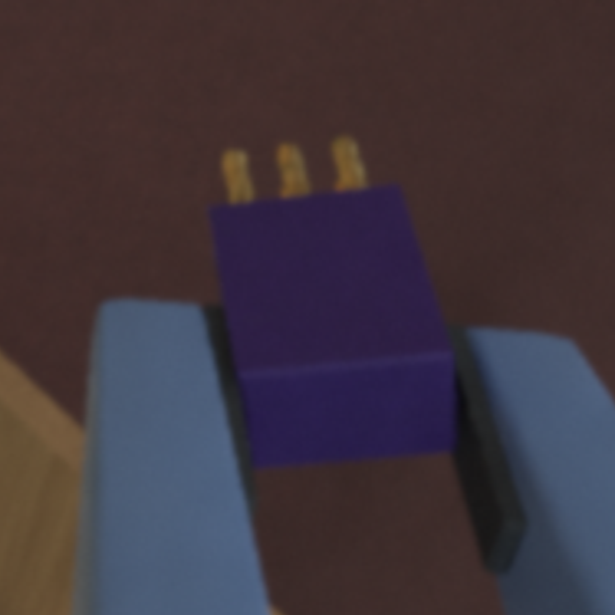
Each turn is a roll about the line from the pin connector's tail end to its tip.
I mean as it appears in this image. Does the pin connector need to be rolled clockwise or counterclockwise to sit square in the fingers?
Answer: Clockwise
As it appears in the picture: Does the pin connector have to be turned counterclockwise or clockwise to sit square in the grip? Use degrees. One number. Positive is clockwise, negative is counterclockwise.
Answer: 15.1
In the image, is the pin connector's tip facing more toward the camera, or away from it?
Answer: Away
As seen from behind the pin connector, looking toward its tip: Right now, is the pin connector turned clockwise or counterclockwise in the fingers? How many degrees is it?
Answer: Counterclockwise, 15.1 degrees
